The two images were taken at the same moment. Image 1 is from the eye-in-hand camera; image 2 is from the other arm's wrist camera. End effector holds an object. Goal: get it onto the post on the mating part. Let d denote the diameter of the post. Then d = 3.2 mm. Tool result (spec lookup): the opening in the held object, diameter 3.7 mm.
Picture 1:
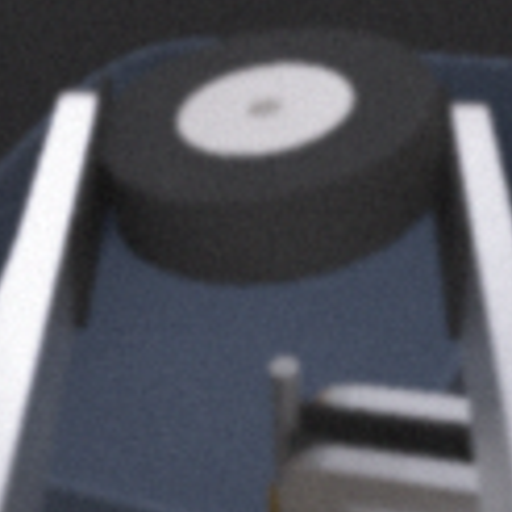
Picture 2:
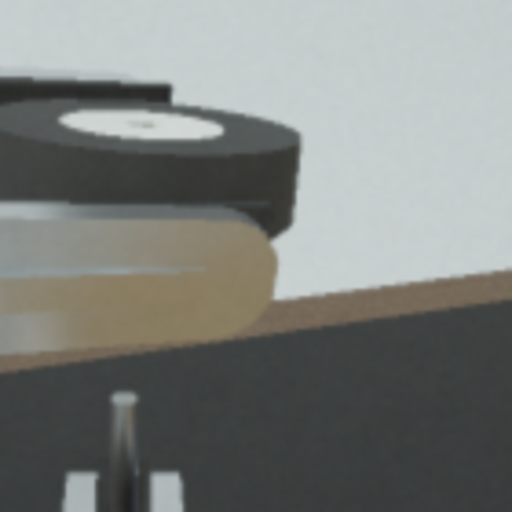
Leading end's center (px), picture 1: (280, 191)
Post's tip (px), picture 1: (284, 366)
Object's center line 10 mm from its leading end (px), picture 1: (265, 109)
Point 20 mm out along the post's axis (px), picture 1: (280, 225)
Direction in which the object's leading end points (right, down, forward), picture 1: [0.16, 0.89, 0.43]
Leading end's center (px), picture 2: (135, 214)
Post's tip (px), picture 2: (124, 398)
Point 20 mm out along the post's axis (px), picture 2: (126, 245)
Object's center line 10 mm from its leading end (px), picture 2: (141, 126)
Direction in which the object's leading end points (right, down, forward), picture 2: [-0.06, 0.93, 0.36]
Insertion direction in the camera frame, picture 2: [-0.01, 0.86, 0.50]
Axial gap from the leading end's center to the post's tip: 23.7 mm
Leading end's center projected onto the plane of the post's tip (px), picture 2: (133, 397)
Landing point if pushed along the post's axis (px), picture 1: (285, 359)

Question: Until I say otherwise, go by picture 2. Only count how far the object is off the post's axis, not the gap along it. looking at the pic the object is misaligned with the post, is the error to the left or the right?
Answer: to the right

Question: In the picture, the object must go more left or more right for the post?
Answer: More left

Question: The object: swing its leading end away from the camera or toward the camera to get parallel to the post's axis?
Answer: Away

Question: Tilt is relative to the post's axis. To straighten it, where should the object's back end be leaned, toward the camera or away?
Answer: It should be leaned toward the camera.

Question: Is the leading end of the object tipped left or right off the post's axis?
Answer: Left

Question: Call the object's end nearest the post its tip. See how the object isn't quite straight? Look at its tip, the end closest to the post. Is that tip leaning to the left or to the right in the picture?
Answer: Left

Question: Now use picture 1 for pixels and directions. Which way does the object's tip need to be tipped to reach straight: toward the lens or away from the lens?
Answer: Away from the lens, by 6°.

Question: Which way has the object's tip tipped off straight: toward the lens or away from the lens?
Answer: Toward the lens, by 6°.
